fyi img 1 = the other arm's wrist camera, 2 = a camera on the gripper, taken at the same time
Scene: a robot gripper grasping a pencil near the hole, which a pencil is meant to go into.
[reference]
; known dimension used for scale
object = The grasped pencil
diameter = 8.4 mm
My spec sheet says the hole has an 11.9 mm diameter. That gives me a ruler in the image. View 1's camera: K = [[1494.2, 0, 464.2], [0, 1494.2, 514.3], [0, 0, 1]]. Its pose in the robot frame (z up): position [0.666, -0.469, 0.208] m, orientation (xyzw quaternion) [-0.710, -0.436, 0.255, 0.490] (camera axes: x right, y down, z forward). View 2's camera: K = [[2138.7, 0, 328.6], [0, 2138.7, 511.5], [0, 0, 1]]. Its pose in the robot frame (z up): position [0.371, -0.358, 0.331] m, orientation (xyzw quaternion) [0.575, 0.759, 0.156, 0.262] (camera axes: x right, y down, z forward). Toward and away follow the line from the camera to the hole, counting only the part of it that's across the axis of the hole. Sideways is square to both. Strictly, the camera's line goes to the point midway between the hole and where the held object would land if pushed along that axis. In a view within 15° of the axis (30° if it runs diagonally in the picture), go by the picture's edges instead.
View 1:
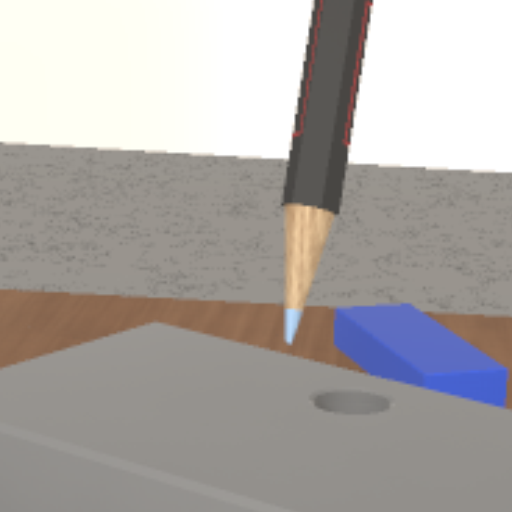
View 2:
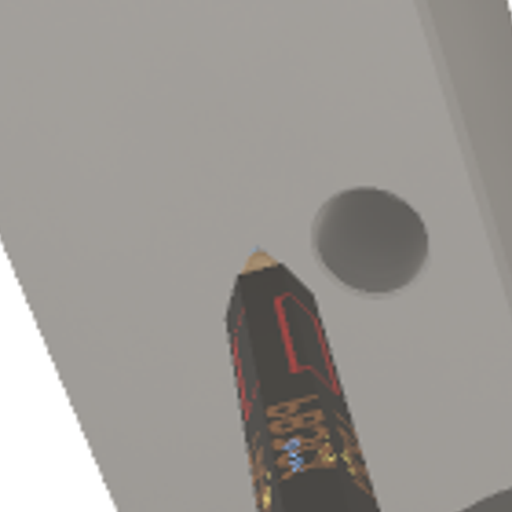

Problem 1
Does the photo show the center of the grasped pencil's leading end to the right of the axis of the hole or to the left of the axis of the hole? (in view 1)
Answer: Left
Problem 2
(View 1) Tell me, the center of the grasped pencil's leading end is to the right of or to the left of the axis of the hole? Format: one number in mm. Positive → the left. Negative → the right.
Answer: 9.4
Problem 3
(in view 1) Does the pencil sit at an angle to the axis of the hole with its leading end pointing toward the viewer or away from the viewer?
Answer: Toward
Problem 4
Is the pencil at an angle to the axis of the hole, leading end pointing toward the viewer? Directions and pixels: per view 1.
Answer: Yes
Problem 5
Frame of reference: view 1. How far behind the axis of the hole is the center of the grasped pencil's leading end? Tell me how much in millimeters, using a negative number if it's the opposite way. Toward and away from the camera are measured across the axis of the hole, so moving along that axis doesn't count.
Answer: -3.6
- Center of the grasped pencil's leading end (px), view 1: [288, 343]
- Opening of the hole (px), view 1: [352, 400]
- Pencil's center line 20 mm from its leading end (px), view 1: [310, 204]
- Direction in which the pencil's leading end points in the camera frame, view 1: [-0.16, 0.99, 0.04]
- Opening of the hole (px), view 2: [370, 243]
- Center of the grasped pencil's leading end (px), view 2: [256, 250]
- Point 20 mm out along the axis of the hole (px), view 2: [328, 334]
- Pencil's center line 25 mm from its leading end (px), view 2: [273, 324]
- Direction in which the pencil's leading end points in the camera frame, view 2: [-0.09, -0.38, 0.92]
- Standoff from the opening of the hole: 9.5 mm
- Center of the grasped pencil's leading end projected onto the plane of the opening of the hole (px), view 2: [279, 210]
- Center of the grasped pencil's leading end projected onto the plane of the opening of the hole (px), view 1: [287, 405]
